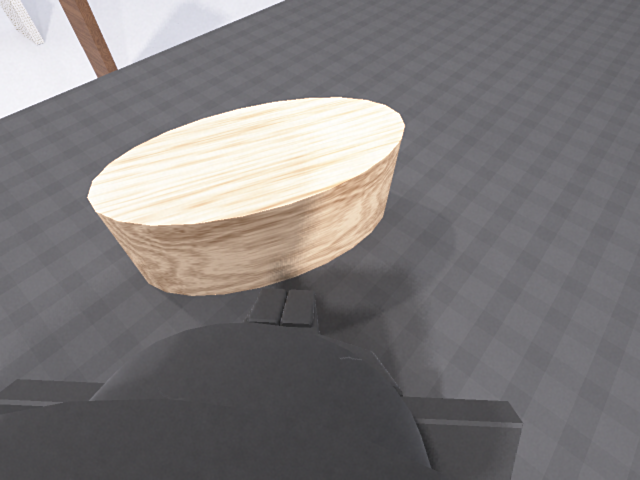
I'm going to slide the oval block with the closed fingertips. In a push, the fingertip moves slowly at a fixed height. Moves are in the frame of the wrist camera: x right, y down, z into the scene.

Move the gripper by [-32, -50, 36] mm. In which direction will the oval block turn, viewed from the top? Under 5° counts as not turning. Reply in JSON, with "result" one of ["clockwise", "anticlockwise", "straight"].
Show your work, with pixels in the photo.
The push goes from [287, 325] to [214, 180].
In the photo, it goes mostly up.
The center of mass is at [267, 194]. Projected to the push's height, it's at [269, 211].
The push's line passes left of the center of mass.
Pushing up, left of the center of mass, turns it clockwise.
Answer: {"result": "clockwise"}

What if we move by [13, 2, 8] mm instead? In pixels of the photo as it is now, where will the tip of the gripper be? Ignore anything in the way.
[329, 326]
